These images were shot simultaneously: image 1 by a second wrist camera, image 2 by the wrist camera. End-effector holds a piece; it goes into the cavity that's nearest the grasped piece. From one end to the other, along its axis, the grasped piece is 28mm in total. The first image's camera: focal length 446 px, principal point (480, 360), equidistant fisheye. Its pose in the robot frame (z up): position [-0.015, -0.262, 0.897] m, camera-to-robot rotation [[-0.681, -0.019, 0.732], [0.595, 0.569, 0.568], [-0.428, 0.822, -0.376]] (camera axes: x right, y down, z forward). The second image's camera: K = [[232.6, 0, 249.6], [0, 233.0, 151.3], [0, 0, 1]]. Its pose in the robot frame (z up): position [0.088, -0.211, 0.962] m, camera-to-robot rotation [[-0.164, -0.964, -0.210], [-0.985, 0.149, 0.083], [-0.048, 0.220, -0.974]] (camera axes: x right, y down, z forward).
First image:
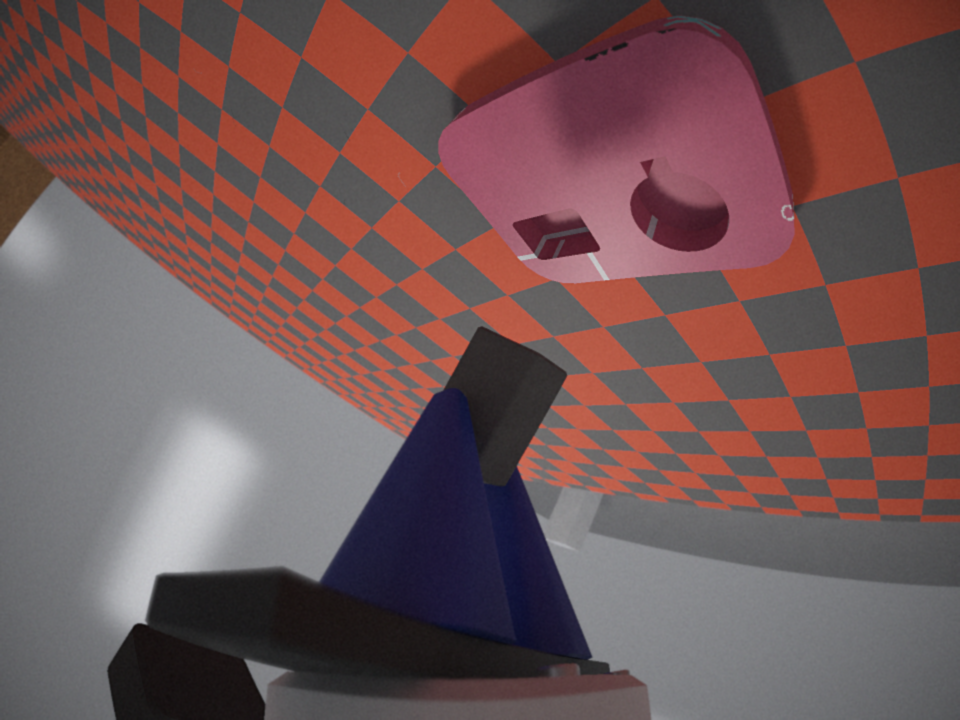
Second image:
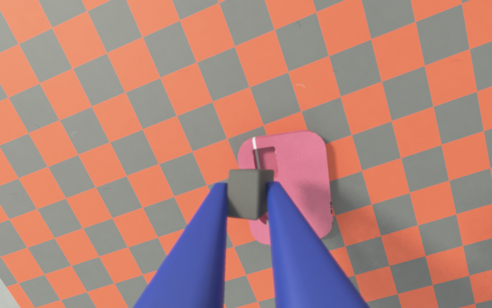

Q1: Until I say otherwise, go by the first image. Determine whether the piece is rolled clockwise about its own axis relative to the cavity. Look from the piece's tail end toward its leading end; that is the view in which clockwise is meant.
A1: Yes
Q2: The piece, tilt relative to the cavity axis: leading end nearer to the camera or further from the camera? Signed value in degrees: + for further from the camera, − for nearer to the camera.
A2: -22
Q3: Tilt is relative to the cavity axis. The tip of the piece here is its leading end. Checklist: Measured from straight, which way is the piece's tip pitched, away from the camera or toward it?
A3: The tip is pitched 22° toward the camera.
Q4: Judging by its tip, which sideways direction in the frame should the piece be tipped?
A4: Left
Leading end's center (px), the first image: (523, 348)
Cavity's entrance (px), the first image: (555, 236)
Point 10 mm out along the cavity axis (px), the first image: (541, 265)
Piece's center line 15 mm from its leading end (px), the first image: (488, 411)
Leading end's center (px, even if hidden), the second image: (261, 188)
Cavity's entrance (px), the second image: (265, 163)
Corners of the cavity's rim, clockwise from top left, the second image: (251, 149), (274, 145), (279, 176), (257, 180)
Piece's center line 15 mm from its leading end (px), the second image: (252, 191)
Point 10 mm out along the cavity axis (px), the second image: (266, 168)
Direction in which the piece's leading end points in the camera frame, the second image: [0.30, 0.06, 0.95]
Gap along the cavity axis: 32 mm
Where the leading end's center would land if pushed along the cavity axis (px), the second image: (261, 169)
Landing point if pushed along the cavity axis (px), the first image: (572, 243)
